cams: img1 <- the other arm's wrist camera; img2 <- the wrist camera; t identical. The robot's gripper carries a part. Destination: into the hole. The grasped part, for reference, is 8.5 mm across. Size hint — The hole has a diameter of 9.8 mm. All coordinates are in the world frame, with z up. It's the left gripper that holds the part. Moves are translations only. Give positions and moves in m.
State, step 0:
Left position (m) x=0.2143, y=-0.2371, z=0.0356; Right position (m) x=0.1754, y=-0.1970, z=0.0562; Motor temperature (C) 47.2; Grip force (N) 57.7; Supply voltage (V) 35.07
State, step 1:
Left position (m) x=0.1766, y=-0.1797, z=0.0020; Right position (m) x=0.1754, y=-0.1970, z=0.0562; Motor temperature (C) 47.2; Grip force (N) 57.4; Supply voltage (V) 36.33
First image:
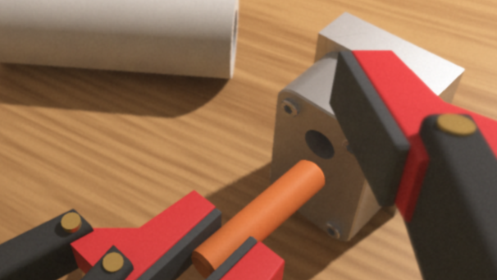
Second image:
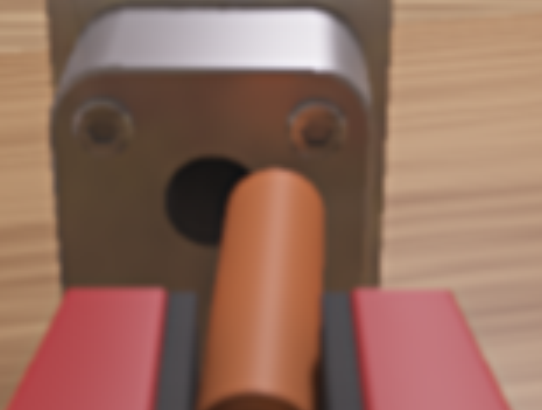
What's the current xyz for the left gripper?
x=0.1766, y=-0.1797, z=0.0020
